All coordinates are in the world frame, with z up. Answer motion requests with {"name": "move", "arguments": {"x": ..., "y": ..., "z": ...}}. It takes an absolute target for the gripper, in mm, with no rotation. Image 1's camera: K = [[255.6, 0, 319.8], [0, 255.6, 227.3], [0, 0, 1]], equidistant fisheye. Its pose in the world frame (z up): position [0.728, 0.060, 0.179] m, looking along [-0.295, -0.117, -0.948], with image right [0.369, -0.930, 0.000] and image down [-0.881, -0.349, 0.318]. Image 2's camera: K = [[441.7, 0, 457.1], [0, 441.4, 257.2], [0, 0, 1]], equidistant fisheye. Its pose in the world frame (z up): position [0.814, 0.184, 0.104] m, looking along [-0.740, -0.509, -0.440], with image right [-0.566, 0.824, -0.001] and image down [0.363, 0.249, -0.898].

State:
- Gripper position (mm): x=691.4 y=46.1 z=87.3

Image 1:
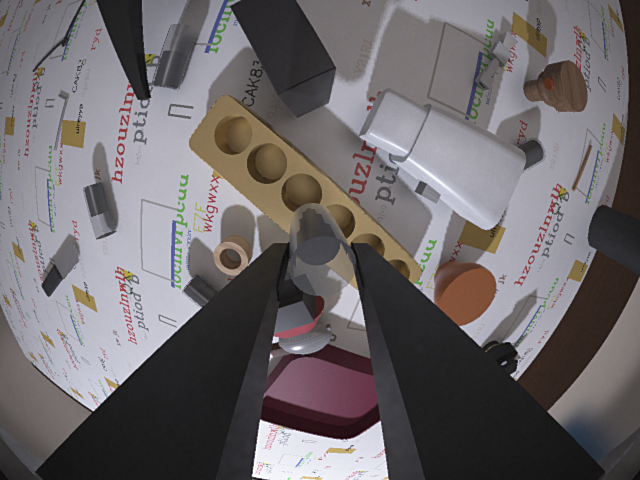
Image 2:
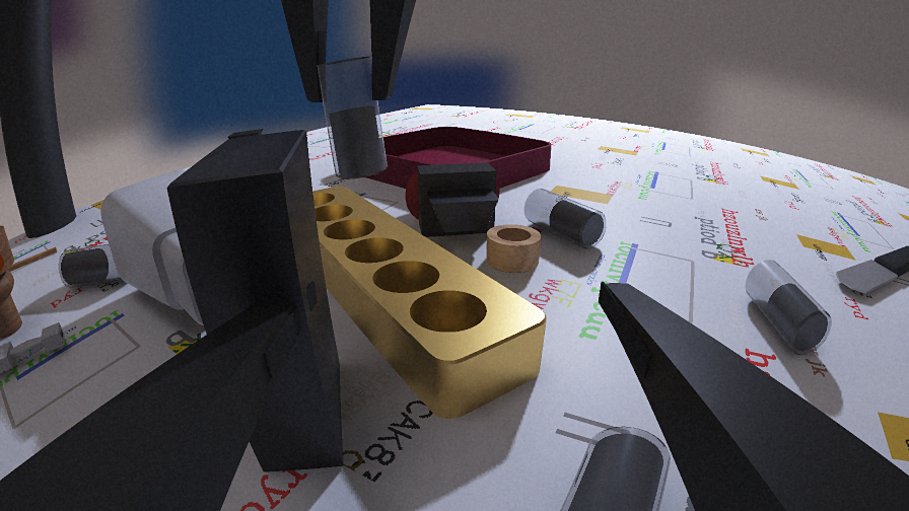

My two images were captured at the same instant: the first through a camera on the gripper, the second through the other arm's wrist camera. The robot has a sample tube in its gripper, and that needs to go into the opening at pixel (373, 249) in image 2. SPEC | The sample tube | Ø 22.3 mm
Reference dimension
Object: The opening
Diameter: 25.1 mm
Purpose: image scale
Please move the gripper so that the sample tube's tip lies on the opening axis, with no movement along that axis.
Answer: {"name": "move", "arguments": {"x": 697.6, "y": 56.3, "z": 87.3}}
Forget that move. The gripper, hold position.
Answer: {"name": "move", "arguments": {"x": 691.4, "y": 46.1, "z": 87.3}}
